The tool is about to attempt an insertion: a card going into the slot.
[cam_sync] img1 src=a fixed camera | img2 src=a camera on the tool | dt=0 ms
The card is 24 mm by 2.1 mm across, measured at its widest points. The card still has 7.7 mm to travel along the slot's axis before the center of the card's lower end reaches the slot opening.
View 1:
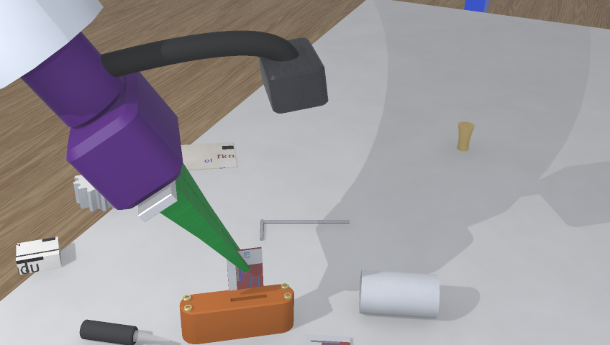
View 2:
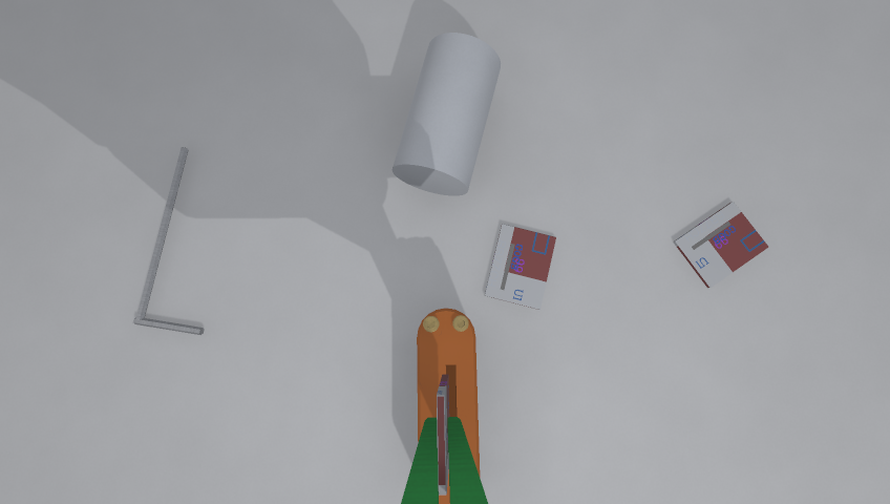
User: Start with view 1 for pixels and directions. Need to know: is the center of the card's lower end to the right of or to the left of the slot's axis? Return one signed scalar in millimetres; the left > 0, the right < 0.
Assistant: 1.6
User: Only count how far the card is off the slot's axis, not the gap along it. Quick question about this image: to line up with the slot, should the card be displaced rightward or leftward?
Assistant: It should be displaced rightward.
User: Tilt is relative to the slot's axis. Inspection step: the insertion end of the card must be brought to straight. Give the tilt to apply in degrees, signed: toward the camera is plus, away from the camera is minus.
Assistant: -2°
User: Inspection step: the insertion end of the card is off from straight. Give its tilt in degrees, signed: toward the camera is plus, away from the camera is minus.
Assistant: 2°
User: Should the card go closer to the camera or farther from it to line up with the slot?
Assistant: Closer
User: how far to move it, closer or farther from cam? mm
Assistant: closer, 1.7 mm
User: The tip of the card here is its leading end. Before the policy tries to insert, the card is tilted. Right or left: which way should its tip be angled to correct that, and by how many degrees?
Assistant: Left, 2 degrees
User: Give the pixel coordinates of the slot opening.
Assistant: x=248, y=297
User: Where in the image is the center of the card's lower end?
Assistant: x=246, y=287
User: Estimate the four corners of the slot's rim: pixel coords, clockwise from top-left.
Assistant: x=230, y=298, x=266, y=294, x=267, y=297, x=230, y=301
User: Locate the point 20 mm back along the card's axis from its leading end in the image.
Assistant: x=244, y=264
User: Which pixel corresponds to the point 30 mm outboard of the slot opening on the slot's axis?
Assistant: x=248, y=263
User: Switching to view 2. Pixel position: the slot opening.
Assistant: x=451, y=402
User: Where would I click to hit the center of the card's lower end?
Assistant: x=446, y=412
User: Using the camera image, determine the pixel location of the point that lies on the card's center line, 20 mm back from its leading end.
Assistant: x=443, y=430
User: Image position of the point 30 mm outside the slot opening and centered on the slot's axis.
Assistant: x=452, y=425
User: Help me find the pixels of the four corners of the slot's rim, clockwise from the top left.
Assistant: x=445, y=364, x=455, y=364, x=457, y=441, x=447, y=441
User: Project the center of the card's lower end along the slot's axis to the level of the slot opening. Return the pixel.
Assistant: x=446, y=406
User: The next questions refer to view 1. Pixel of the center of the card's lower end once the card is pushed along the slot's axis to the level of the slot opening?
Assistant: x=246, y=296
